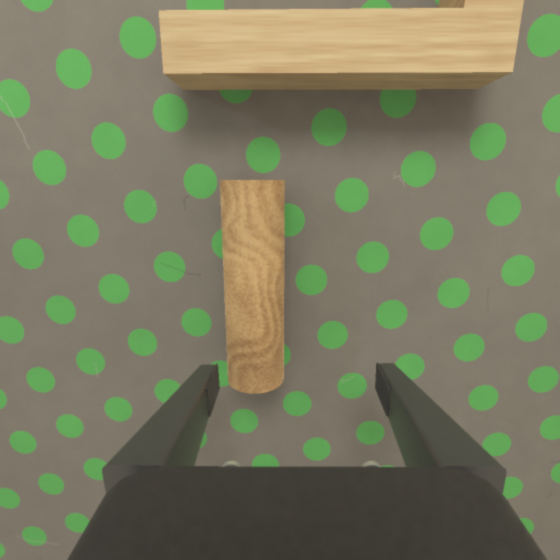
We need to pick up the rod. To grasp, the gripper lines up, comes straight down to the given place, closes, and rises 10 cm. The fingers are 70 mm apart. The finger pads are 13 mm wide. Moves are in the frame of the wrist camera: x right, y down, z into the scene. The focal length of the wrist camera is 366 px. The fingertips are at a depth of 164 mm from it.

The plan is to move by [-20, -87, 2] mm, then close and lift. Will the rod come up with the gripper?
Yes.

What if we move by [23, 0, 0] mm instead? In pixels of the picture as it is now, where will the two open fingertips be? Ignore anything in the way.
[268, 376] and [426, 375]
